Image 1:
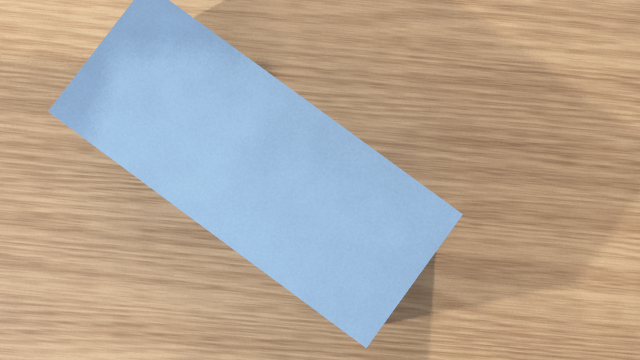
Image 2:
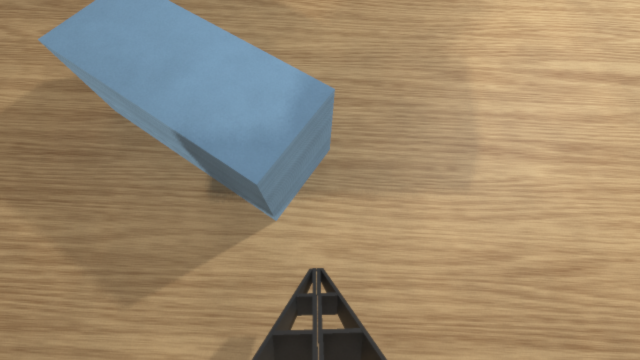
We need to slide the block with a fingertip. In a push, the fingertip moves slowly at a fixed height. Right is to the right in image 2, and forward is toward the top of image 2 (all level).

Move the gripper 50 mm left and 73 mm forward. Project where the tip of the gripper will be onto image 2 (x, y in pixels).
[224, 131]

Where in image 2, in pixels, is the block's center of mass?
[203, 102]

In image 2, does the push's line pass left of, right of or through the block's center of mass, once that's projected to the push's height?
Through it

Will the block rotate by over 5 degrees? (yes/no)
no

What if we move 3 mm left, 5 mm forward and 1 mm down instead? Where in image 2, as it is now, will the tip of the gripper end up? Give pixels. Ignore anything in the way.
[309, 263]

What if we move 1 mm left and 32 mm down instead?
[314, 278]
